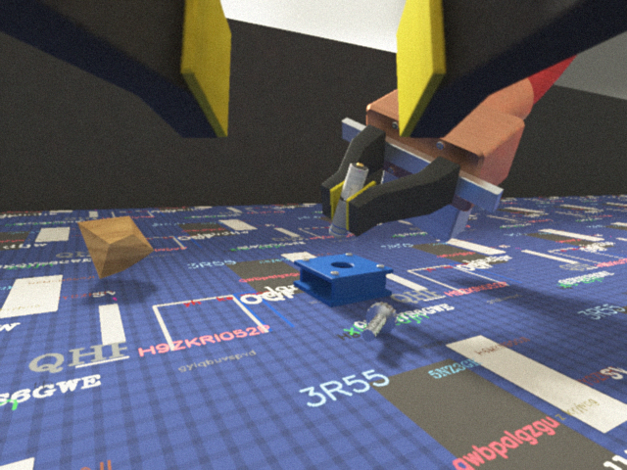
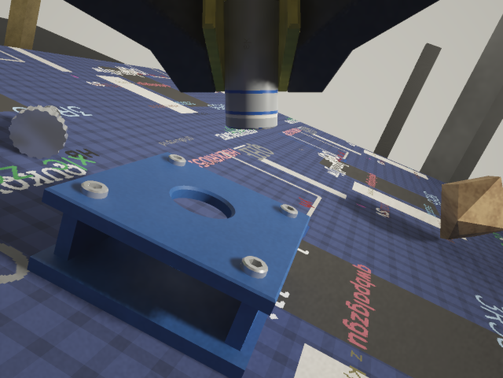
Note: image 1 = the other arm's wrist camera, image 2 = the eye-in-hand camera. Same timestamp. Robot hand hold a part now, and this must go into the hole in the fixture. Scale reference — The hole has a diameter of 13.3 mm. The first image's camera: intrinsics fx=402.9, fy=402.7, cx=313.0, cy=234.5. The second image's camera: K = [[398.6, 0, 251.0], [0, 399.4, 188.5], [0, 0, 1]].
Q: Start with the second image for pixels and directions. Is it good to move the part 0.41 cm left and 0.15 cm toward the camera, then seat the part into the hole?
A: No. Swing the part's top 21° right and 3° toward the camera, pivoting on its leading end. Then make that move, and guide it straight in.
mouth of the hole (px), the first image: [342, 264]
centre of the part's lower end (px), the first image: [337, 234]
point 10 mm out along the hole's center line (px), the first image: [343, 248]
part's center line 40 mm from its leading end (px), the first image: [357, 173]
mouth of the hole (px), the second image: [203, 201]
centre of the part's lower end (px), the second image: [251, 126]
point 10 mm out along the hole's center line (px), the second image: [218, 158]
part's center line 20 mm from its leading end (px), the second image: [251, 20]
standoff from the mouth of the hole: 1.82 cm
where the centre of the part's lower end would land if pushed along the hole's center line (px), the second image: [222, 205]
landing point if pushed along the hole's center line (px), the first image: [335, 263]
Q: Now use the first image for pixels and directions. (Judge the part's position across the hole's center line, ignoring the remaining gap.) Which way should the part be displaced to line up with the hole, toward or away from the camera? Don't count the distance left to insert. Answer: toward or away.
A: toward
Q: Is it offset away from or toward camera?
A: Away
